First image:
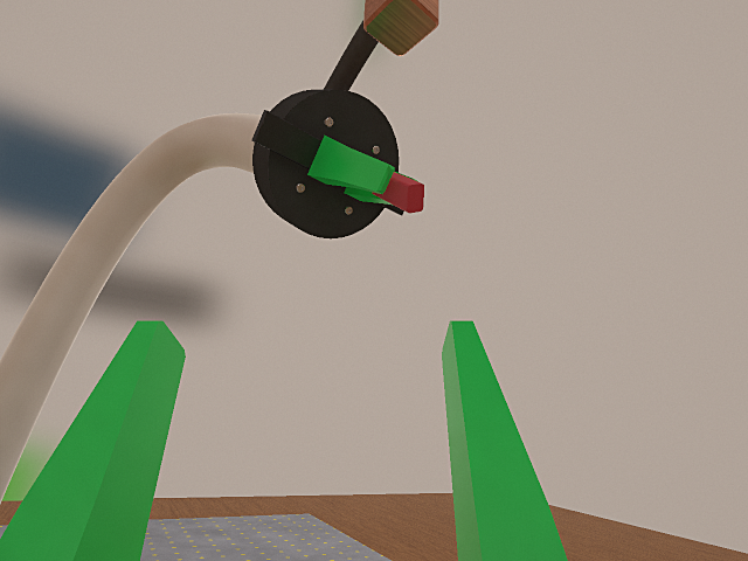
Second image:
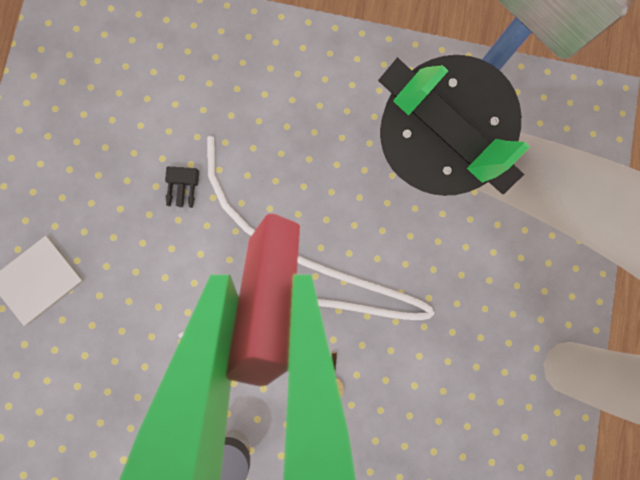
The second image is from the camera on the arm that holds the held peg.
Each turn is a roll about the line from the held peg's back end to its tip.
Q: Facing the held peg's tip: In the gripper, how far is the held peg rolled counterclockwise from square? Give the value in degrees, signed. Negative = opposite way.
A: 31
